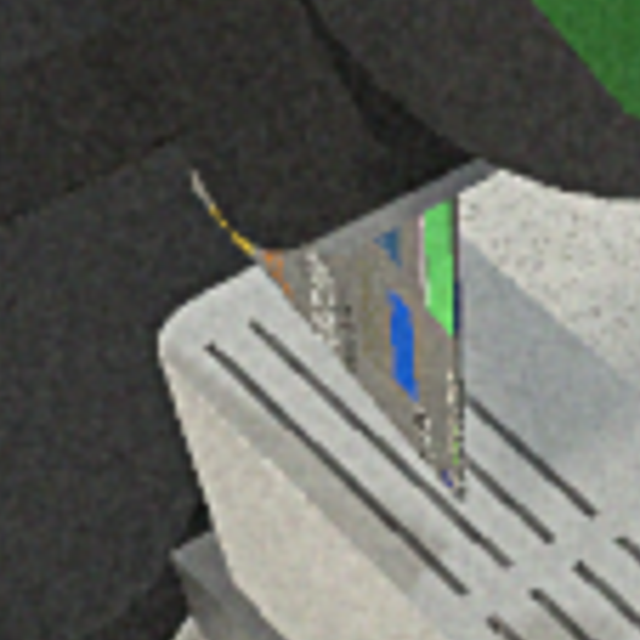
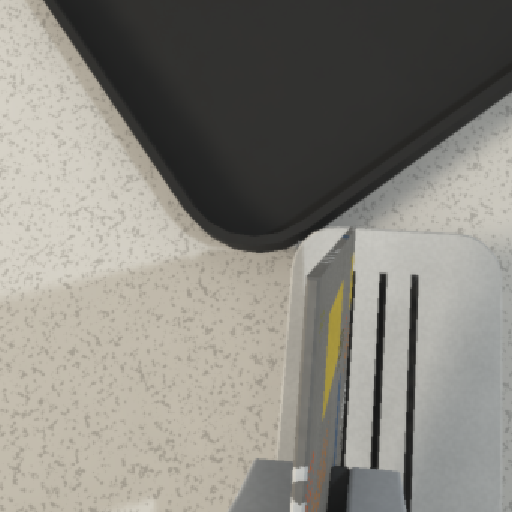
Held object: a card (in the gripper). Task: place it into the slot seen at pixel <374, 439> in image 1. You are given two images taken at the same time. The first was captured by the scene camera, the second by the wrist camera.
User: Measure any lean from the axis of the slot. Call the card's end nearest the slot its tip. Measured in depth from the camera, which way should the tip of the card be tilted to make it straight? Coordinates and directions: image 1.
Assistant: Toward the camera
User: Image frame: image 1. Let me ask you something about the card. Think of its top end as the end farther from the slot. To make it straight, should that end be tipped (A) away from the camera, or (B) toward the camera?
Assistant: A
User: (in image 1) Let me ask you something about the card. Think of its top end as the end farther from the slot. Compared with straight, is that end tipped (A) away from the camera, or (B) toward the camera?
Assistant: B
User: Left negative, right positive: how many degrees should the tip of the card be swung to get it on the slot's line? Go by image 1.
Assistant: 5°
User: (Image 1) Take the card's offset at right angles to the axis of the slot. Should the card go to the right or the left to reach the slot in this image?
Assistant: The right
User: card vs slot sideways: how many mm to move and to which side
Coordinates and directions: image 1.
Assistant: 3 mm, right
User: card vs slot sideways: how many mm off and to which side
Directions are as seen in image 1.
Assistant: 3 mm, left
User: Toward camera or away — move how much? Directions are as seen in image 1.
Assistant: 6 mm toward the camera.
